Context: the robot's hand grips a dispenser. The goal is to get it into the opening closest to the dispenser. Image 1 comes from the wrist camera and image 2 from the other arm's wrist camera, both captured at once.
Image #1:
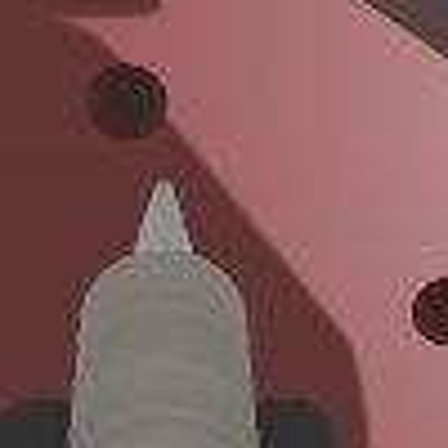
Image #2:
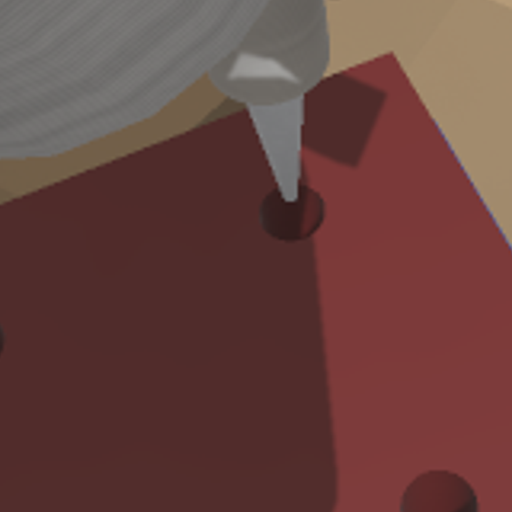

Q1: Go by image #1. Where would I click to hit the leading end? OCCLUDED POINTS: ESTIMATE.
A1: (163,188)
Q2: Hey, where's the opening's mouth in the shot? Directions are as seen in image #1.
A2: (126,102)
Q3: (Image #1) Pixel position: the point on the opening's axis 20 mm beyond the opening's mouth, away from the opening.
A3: (121,194)
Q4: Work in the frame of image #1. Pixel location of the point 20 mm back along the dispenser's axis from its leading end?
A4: (163,300)
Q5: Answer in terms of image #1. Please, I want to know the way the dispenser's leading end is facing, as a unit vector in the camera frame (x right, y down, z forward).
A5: [0.00, -0.39, 0.92]
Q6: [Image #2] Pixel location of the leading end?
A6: (290,196)
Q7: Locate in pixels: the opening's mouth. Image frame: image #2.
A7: (292,212)
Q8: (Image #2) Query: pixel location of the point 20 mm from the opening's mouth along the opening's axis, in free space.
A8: (275,101)
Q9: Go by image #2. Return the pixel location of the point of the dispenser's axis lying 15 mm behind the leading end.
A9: (276,109)
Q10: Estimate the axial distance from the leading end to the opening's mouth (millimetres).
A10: 10.3
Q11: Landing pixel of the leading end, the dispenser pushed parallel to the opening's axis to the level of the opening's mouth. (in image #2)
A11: (298,250)
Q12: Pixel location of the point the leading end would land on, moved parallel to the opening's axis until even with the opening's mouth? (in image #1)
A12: (163,141)
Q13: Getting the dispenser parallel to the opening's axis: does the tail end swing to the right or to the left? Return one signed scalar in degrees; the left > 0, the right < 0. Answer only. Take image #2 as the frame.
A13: -0.3
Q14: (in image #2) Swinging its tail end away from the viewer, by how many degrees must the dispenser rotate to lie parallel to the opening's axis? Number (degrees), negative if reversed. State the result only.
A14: 0.3
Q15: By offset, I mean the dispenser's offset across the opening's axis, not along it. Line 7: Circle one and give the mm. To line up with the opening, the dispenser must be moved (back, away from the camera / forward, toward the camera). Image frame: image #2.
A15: Back, away from the camera, 5.0 mm
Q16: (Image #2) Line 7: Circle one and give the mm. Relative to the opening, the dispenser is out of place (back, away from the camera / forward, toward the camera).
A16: Forward, toward the camera, 5.0 mm
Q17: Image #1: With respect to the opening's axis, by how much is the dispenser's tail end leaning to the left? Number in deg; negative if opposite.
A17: 0.0
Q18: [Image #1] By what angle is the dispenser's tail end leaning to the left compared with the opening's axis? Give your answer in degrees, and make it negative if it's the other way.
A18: 0.0
